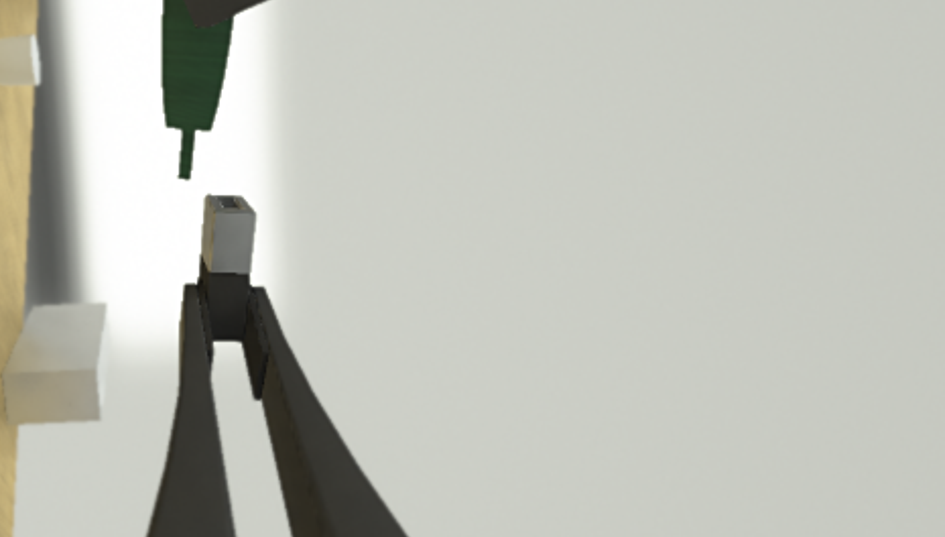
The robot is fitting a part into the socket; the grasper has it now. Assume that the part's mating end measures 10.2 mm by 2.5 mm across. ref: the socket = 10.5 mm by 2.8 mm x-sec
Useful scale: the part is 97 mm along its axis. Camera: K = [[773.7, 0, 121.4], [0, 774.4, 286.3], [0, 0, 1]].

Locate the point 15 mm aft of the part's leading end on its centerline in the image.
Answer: [193, 85]
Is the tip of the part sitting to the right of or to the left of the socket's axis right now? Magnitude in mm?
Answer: 8.2 mm left
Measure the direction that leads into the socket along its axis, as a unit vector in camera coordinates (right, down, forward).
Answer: [-0.04, 0.95, 0.31]
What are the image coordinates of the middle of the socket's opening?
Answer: [229, 202]
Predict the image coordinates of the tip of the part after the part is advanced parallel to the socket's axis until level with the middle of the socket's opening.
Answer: [183, 200]
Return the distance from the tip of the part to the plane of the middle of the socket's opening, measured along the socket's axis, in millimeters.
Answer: 5.5
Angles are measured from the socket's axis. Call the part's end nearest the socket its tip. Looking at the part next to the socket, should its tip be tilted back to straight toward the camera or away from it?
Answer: Its tip should be tilted back toward the camera.
